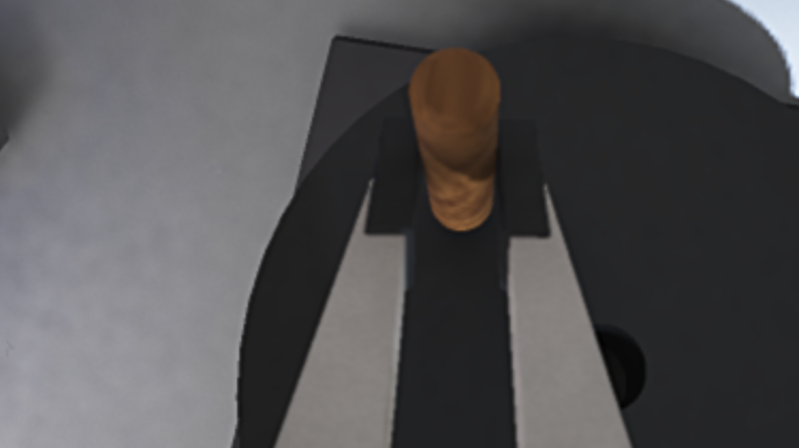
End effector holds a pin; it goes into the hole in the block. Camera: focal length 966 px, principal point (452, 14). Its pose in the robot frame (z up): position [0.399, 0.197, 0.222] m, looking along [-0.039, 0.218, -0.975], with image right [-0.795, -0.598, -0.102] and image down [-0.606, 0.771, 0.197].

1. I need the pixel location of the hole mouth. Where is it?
(604, 367)
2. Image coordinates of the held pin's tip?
(461, 200)
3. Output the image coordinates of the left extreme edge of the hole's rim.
(562, 367)
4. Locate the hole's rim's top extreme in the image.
(601, 324)
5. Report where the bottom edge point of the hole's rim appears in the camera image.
(607, 412)
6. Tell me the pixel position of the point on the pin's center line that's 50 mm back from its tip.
(456, 119)
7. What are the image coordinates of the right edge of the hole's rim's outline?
(646, 367)
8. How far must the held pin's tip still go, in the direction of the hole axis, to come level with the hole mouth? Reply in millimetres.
Hard to tell from nearly end-on: about 0 to 8 mm. A side view would help.
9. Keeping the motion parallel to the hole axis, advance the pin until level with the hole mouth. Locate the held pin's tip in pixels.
(461, 206)
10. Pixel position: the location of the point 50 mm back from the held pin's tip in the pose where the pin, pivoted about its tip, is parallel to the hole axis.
(464, 101)
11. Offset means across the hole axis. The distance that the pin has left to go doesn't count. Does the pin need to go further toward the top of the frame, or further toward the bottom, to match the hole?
Further toward the bottom
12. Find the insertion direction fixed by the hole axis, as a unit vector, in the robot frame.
[-0.31, 0.54, -0.78]
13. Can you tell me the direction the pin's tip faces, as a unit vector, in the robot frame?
[-0.30, 0.49, -0.82]
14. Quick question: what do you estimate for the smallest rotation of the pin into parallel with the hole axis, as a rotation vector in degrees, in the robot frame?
[3, 1, 0]
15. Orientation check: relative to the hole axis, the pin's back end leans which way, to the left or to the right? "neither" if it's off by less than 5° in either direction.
neither
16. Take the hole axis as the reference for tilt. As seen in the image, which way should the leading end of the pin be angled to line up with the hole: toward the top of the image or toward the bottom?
bottom
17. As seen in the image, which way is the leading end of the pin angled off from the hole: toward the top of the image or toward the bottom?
top
